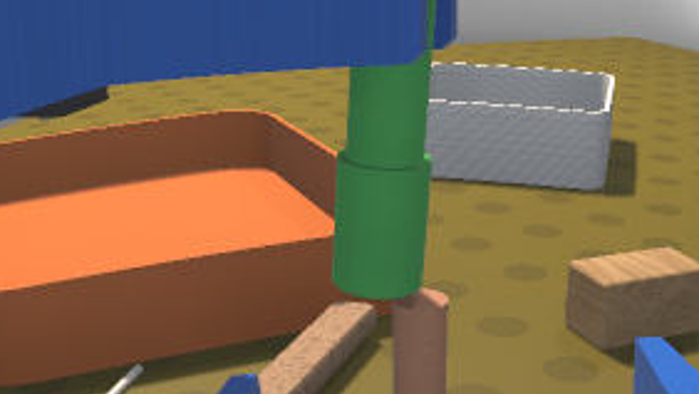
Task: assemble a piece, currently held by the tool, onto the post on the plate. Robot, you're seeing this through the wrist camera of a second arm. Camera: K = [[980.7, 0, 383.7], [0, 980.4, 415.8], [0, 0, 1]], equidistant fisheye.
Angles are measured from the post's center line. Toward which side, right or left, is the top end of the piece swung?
right

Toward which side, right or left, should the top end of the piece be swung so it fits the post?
left

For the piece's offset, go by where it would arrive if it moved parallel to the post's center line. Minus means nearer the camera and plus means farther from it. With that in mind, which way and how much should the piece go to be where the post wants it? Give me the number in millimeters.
-2.1 mm

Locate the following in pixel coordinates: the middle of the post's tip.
[420, 299]

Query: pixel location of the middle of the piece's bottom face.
[377, 281]

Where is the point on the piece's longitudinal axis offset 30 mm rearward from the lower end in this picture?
[387, 116]

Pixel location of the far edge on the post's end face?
[420, 288]

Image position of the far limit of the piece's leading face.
[378, 264]

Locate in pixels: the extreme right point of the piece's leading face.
[422, 284]

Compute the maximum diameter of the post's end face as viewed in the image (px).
55 px

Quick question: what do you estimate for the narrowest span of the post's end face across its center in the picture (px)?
21 px

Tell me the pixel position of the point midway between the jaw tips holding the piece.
[439, 2]

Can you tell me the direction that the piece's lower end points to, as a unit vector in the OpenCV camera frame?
[-0.06, 0.86, 0.51]

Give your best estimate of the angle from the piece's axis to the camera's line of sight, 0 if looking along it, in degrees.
67 degrees

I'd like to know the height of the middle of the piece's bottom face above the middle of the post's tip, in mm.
2.5 mm

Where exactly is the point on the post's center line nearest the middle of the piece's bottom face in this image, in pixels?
[420, 286]

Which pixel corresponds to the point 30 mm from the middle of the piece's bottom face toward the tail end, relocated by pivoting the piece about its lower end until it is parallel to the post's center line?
[375, 115]
